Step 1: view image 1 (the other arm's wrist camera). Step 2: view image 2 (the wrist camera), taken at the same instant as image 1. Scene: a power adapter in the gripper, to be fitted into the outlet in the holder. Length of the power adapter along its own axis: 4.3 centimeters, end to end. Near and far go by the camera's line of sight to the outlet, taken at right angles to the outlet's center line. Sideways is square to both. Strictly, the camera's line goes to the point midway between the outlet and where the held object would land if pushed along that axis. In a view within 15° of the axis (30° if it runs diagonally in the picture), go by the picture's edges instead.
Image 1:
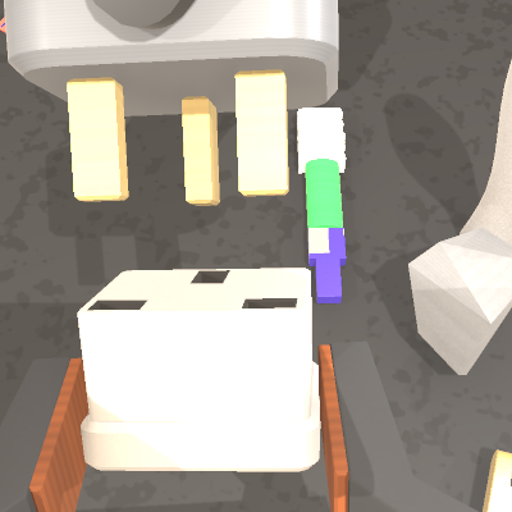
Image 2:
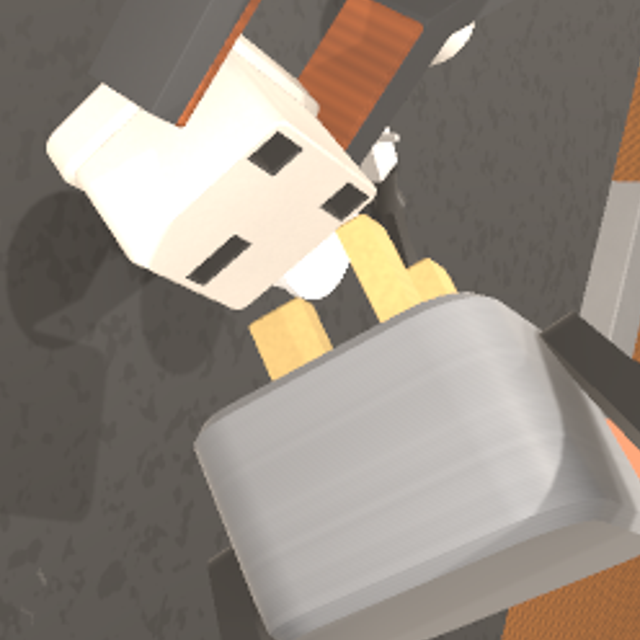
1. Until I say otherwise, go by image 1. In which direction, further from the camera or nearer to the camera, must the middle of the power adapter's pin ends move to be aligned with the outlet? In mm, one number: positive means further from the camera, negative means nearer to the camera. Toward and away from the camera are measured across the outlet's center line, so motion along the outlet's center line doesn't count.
+2.4
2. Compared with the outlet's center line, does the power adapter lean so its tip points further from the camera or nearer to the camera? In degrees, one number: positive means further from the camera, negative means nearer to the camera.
-11
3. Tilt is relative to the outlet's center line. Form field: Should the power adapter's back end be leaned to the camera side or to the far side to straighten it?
The back end should be leaned 11° to the camera side.
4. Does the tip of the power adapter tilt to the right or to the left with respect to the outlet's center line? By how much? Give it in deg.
Left, 1 degree
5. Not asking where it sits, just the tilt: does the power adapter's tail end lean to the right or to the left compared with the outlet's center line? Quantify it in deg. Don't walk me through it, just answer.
Right, 1 degree
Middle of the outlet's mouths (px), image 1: (203, 287)
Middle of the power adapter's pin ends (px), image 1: (195, 201)
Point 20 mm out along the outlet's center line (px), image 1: (195, 154)
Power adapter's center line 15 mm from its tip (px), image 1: (190, 94)
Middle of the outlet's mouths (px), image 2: (259, 225)
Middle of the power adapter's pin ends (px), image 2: (327, 284)
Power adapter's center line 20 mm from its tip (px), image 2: (392, 419)
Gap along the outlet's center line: 13.5 mm
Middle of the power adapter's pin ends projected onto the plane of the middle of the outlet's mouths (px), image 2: (272, 214)
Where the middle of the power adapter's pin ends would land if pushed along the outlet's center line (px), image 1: (200, 291)
